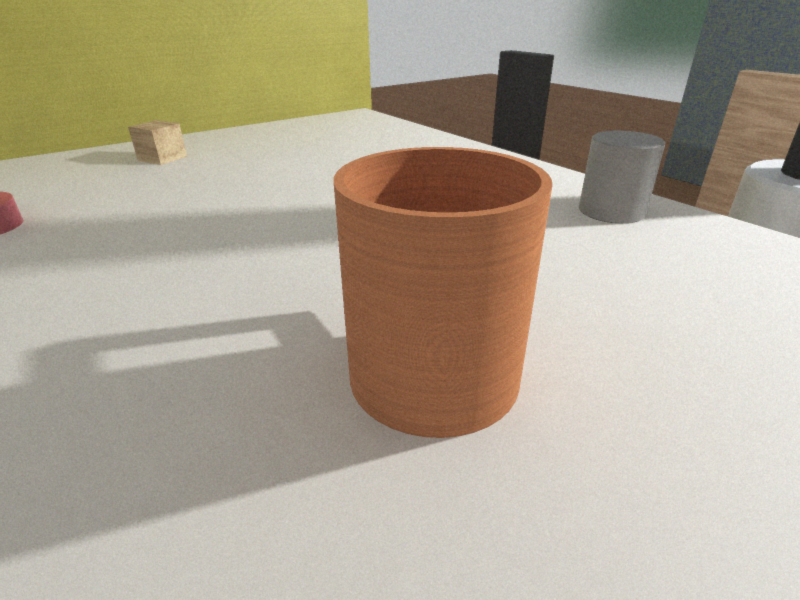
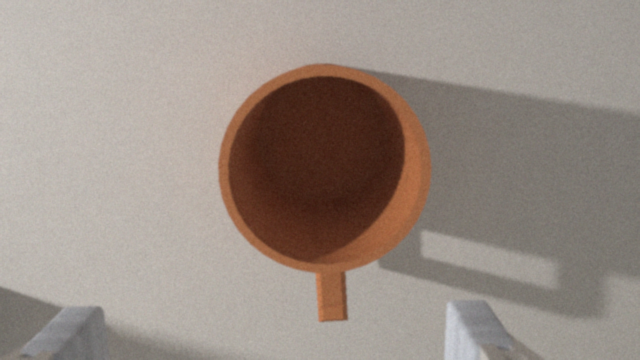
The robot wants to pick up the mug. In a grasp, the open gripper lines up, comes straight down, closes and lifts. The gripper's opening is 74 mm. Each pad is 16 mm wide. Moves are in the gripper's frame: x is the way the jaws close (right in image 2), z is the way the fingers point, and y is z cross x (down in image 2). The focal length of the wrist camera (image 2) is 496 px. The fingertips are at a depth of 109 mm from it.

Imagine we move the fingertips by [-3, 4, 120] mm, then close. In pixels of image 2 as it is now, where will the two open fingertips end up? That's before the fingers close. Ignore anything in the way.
[211, 206] and [372, 204]

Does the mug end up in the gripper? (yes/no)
no
